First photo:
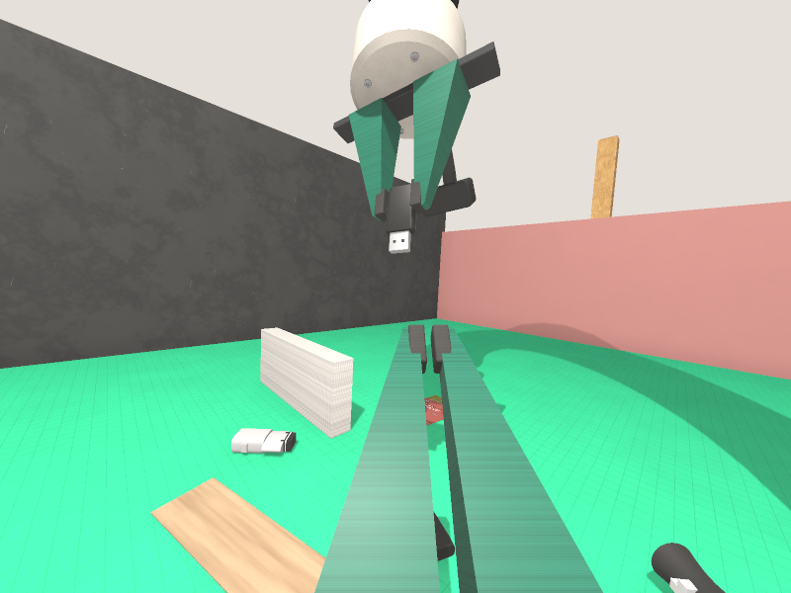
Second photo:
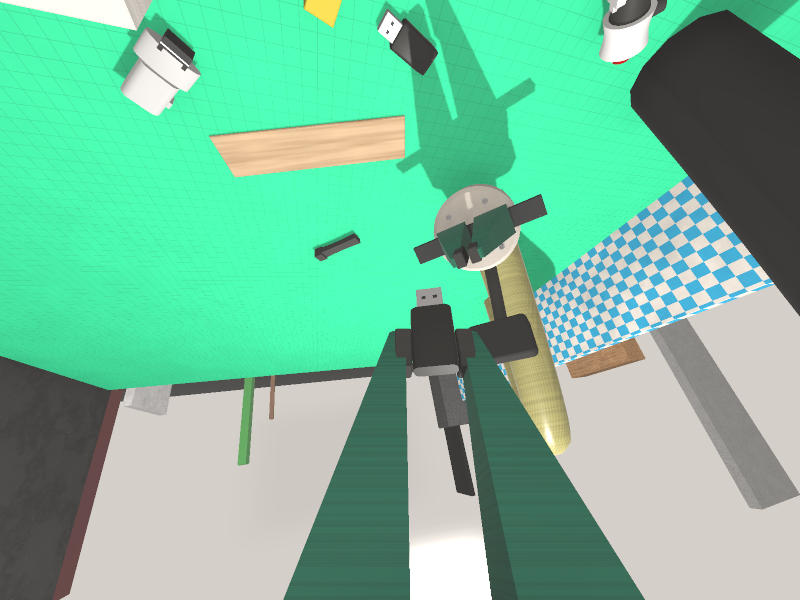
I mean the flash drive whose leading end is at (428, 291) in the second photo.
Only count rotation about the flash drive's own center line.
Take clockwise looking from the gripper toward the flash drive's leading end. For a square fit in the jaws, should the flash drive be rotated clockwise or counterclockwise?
Clockwise
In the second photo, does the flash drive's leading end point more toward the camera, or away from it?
Away
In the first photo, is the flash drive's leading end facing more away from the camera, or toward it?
Toward
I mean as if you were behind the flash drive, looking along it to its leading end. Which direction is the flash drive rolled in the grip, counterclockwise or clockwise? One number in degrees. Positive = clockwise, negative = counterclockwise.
-11
